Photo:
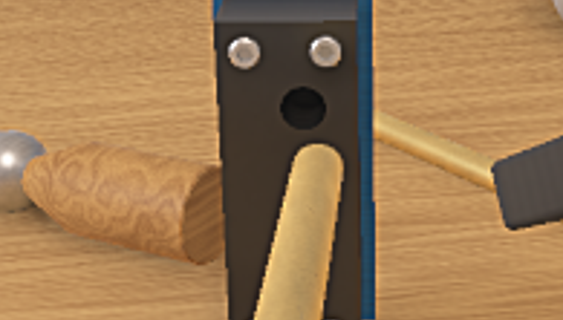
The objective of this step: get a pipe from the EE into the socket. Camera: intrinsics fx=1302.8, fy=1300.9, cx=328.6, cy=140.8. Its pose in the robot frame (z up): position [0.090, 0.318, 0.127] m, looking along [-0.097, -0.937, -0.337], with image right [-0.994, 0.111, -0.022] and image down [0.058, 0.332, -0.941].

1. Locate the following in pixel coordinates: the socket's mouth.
(303, 108)
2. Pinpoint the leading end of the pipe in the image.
(317, 167)
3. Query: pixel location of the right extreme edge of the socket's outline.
(325, 111)
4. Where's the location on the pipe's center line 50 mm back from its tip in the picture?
(289, 310)
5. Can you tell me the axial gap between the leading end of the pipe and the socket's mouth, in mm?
29.8 mm
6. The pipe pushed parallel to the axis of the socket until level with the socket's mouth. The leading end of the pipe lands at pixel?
(324, 109)
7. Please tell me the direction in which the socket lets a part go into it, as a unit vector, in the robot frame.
[-0.14, -0.99, 0.00]
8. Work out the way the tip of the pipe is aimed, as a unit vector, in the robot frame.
[-0.17, -0.99, -0.01]
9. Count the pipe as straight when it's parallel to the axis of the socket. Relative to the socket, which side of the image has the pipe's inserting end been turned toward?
Right
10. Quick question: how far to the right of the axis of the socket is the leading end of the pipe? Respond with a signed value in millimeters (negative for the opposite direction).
3.9
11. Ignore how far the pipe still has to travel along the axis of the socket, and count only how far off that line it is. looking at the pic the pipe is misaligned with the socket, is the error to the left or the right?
to the right
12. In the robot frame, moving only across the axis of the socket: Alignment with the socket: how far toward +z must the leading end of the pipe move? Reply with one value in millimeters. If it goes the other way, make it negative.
0.1
